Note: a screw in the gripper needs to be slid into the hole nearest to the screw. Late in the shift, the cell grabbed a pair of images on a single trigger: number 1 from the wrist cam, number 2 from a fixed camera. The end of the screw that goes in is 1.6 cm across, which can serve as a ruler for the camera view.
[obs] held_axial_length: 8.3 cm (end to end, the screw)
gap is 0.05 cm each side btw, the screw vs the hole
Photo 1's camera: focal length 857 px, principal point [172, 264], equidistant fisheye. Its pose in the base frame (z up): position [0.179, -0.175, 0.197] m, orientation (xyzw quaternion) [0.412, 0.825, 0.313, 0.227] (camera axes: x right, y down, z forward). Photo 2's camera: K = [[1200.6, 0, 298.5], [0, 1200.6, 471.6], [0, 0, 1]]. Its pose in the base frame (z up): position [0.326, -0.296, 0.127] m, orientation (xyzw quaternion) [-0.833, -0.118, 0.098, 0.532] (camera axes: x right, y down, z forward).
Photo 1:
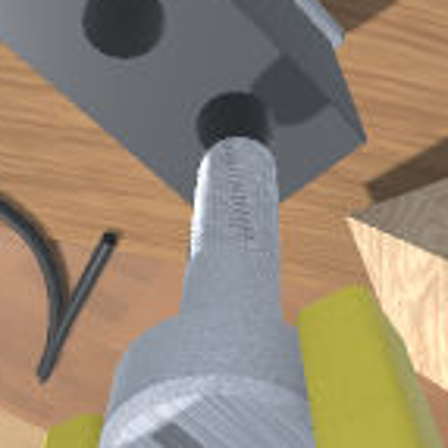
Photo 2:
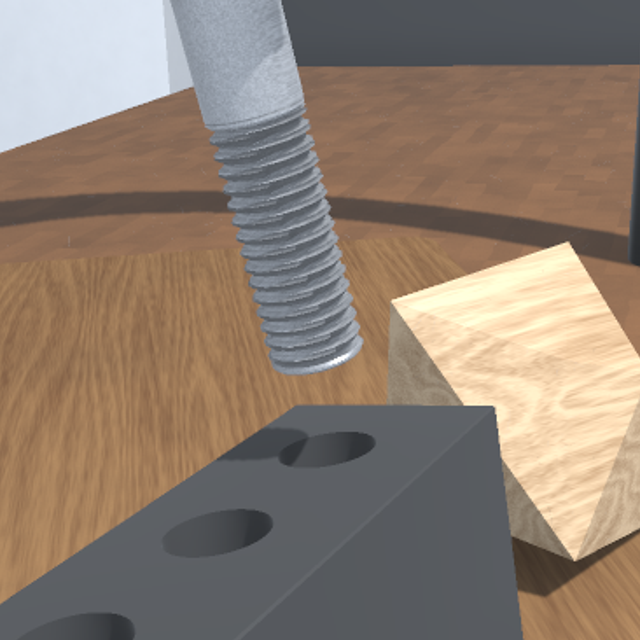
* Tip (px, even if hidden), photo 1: [238, 170]
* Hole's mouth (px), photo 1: [235, 126]
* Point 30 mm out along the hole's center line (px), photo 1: [243, 205]
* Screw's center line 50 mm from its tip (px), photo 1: [230, 318]
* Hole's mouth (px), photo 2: [326, 449]
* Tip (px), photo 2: [317, 356]
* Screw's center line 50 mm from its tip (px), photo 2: [237, 47]
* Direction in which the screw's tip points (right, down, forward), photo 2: [0.24, 0.87, 0.44]
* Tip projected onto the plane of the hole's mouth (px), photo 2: [333, 447]
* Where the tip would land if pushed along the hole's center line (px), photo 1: [234, 130]

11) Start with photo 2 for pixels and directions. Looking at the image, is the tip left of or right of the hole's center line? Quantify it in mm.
Right, 1 mm

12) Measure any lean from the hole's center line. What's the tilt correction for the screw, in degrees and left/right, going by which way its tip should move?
4.5° left

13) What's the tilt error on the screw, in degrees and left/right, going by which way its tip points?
4.5° right

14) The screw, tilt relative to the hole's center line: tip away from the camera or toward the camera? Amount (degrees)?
Away, 6.3 degrees
